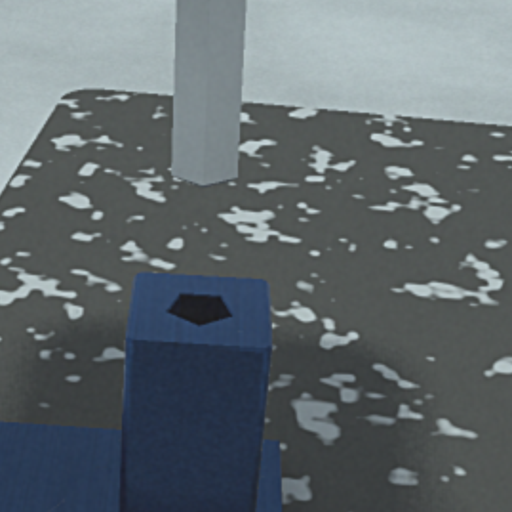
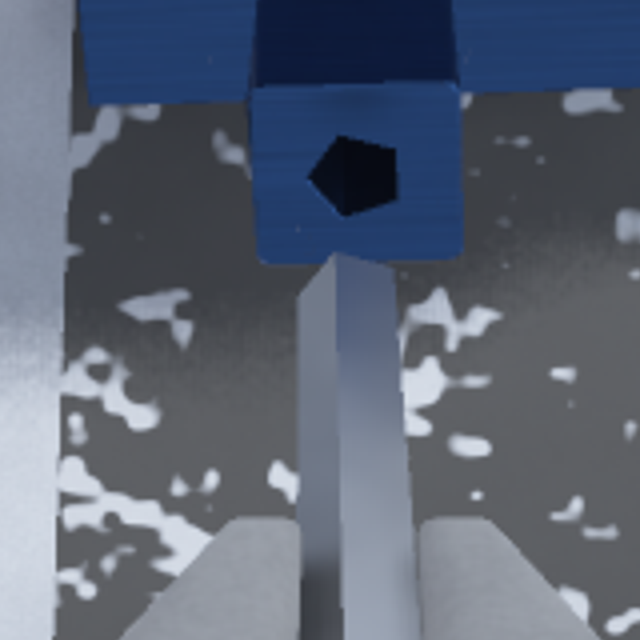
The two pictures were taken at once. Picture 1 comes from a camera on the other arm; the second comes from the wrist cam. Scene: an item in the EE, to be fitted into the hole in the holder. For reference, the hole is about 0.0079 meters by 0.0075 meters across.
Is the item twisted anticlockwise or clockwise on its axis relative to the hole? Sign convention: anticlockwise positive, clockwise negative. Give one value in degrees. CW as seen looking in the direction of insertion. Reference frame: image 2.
-2
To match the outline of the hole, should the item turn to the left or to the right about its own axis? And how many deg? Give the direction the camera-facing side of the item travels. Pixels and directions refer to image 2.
2° left
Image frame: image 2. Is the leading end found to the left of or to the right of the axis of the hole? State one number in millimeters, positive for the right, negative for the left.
-0.4
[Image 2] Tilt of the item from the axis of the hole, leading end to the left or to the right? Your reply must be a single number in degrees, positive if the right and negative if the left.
-1
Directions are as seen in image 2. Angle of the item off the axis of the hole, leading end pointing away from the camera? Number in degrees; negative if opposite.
2
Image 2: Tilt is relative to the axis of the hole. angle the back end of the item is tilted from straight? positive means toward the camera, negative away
+2°
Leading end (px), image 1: [204, 176]
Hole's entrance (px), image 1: [200, 308]
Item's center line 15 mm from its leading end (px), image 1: [209, 49]
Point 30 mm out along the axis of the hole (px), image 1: [216, 71]
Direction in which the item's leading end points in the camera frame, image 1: [0.02, 0.87, 0.50]
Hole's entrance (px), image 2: [356, 177]
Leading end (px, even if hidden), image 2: [351, 291]
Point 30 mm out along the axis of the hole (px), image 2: [356, 397]
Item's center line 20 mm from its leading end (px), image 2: [356, 454]
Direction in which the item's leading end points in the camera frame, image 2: [-0.02, -0.37, 0.93]
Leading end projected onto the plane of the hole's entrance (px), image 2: [351, 172]
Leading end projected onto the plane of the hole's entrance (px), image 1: [195, 309]
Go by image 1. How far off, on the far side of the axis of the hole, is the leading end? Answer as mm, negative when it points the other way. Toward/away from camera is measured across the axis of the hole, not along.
-0.4
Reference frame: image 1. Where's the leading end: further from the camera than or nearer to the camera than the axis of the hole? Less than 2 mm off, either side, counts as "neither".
neither
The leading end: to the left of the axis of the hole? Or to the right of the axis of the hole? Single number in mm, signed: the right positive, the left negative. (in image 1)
-0.5
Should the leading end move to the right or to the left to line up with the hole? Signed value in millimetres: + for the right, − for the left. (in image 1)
0.5
